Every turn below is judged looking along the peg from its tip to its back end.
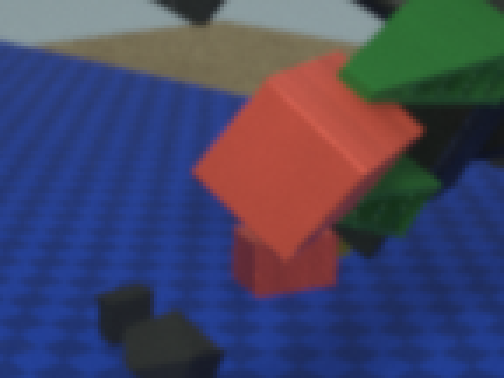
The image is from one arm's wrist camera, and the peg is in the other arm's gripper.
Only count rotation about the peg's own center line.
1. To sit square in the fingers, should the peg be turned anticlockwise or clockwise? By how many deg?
Anticlockwise, 7°

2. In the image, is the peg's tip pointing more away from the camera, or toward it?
Toward
